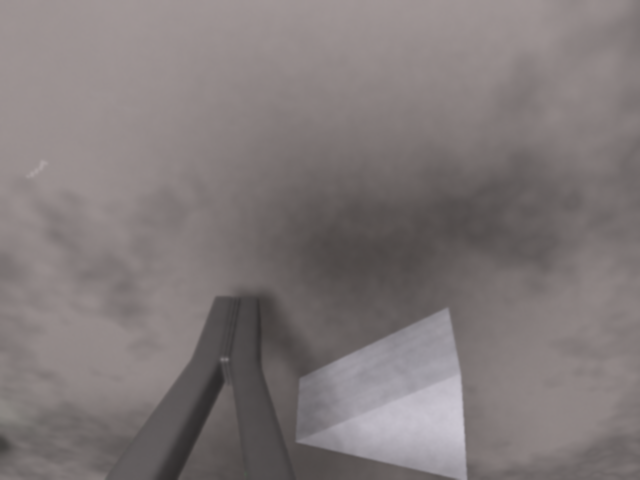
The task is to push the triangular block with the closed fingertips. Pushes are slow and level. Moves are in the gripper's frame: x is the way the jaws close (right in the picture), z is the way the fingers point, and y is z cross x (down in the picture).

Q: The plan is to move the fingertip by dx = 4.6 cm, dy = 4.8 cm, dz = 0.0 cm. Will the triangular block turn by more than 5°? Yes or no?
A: Yes
